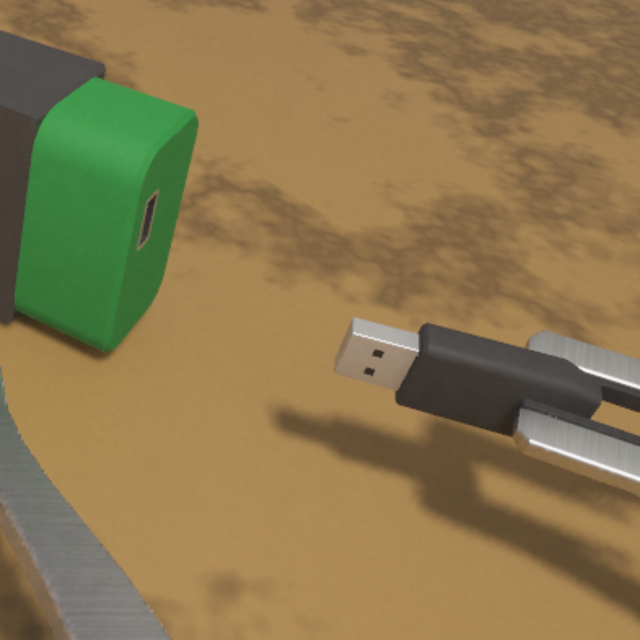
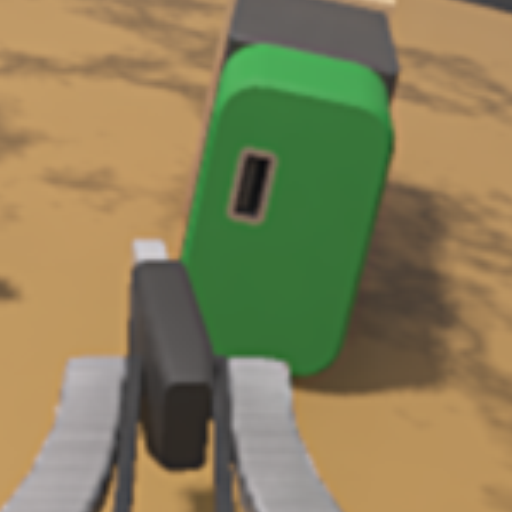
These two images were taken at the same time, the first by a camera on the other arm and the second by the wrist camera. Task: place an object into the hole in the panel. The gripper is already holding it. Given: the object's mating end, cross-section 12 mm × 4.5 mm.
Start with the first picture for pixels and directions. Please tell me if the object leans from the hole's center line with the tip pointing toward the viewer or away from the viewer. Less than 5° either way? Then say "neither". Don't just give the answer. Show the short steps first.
If it were straight, the object would be seen about 88° from end-on
It's seen about 99° from end-on
Its rear end leans 99 - 88 = 11° away from the viewer, so its tip points toward the viewer
Answer: toward
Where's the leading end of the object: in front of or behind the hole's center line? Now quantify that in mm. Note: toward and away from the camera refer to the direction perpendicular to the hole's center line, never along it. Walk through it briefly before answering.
The first picture: tip at (343, 345), hole at (147, 220)
The second picture: tip at (145, 275), hole at (252, 186)
Let g be the gap along the axis, d the offset away from the first picture's camera, and s the offset downward in the first picture
s ≈ 8.7 mm
In the first picture it looks 42.9 mm out along the axis: 0.97 g + 0.26 d - 0.01 s = 42.9
In the second picture it looks -14.5 mm across the axis (right is positive): 0.75 d - 0.66 s = -14.5
Solving: g = 47.4 mm, d = -11.7 mm
Answer: in front, 11.7 mm
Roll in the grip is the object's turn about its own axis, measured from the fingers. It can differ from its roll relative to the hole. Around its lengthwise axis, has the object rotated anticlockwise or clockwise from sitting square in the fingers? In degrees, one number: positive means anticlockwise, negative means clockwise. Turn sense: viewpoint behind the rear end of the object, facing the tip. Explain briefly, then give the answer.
Across its tip, its midline runs from (342, 353) to (343, 336)
Square in the fingers, that would run from (342, 354) to (343, 336)
So it's rolled about 2° clockwise
Answer: -2
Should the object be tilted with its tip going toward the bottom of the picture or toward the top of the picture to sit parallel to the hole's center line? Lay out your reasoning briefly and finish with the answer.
Tip at (343, 345)
30 mm back along its center line: (512, 391)
If it were straight, that would be at (512, 416)
The difference has a component of 22.1 px toward the top of the picture
At about 5.54 px/mm, that's 22.1 / 5.54 = 4.0 mm
Its rear end leans asin(4.0 / 30) = 8° that way, so its tip points toward the bottom of the picture
Answer: up
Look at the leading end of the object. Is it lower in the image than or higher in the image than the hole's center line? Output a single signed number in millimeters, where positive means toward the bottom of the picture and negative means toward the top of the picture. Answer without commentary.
8.7
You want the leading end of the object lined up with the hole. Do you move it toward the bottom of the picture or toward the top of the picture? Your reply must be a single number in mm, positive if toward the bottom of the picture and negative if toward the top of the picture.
-8.7
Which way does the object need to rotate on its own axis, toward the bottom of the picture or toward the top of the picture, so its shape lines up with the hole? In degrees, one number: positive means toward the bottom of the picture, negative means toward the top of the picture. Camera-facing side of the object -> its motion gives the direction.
-8
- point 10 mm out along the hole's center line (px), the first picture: (189, 236)
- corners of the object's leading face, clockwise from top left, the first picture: (353, 316), (351, 333), (333, 373), (334, 356)
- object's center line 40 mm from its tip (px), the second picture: (184, 419)
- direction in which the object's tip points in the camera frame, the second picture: [-0.20, -0.35, 0.92]
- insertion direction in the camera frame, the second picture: [0.04, -0.30, 0.95]
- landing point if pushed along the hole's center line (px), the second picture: (175, 171)
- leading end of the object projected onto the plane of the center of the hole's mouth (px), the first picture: (119, 251)
